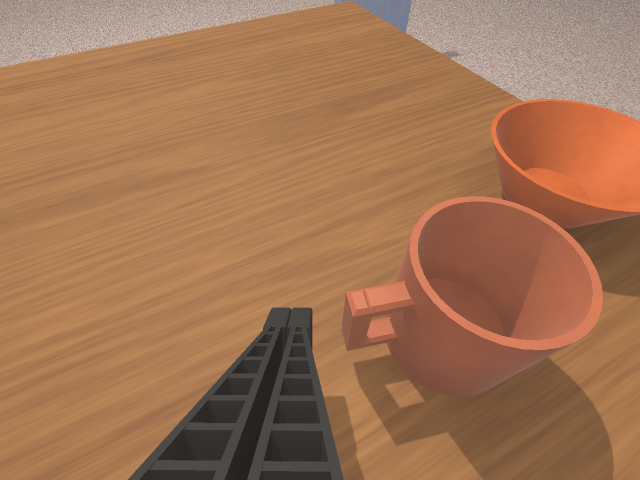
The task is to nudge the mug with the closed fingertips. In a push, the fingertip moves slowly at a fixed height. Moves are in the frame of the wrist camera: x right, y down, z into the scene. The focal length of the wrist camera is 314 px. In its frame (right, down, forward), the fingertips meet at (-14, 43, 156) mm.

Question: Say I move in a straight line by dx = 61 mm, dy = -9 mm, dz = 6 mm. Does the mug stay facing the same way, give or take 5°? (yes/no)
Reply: yes
